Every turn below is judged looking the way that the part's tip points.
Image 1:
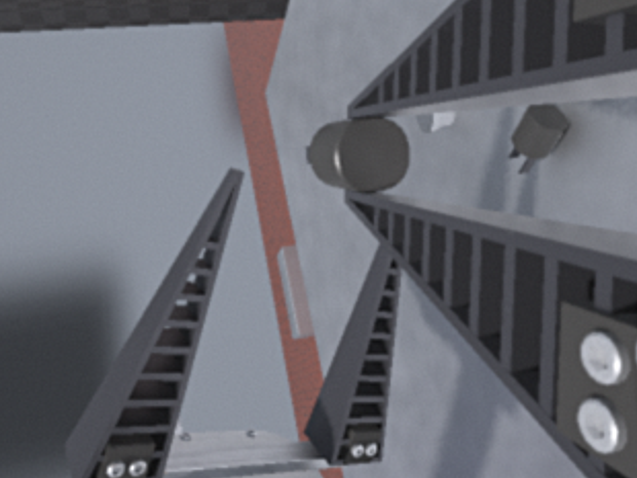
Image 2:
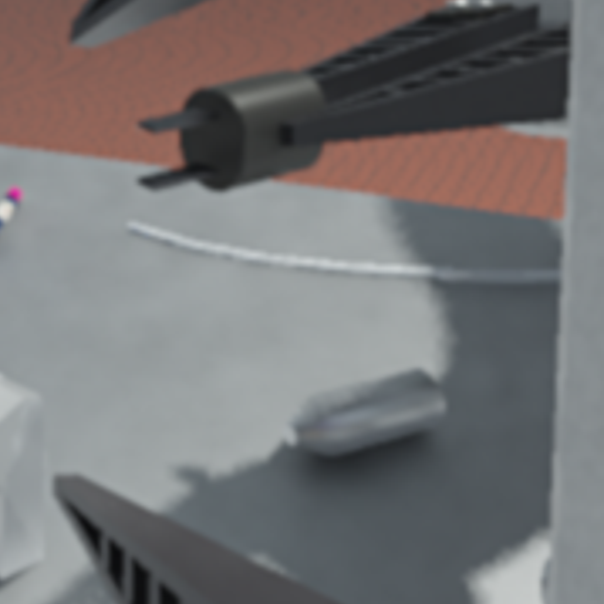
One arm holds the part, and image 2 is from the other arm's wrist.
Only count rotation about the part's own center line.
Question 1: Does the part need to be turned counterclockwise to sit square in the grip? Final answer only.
no

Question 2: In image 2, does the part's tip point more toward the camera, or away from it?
toward

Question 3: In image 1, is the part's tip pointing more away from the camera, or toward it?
away
